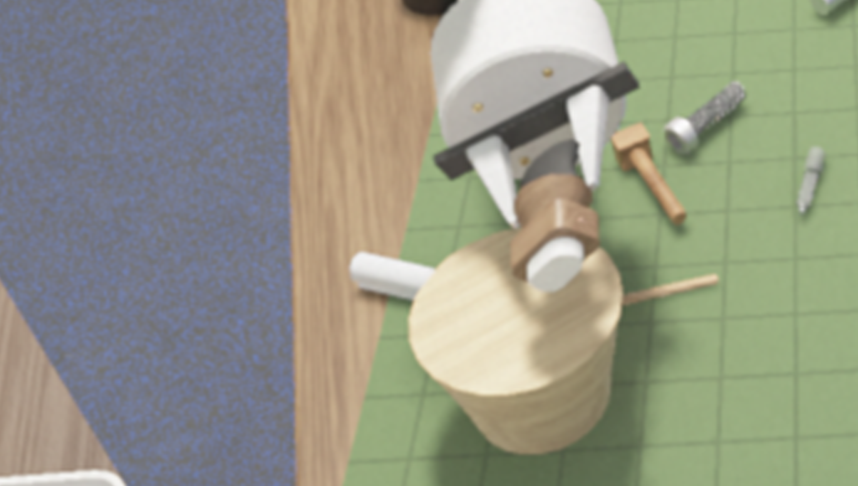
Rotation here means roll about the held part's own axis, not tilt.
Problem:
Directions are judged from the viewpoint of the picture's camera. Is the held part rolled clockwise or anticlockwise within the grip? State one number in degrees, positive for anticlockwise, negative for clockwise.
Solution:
+28

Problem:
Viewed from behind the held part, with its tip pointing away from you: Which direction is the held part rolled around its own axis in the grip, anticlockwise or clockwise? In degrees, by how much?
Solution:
Clockwise, 28 degrees

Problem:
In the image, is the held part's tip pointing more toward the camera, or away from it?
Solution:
Toward

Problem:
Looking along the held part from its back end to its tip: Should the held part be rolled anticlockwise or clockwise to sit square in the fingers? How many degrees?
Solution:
Anticlockwise, 28 degrees
